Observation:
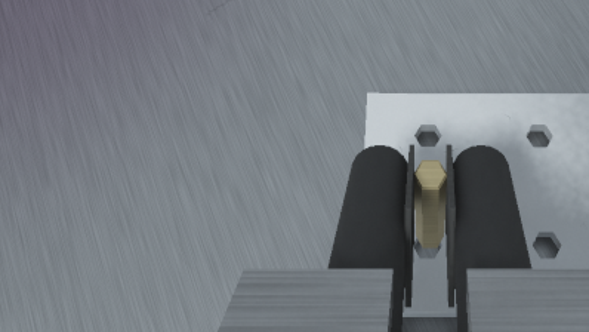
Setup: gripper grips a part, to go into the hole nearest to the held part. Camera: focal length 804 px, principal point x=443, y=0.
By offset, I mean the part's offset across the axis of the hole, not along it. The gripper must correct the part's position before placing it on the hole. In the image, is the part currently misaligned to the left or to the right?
To the right

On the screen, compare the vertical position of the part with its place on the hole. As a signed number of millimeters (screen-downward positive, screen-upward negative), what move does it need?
-0.7 mm

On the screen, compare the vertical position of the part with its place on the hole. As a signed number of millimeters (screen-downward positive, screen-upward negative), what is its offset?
+0.7 mm
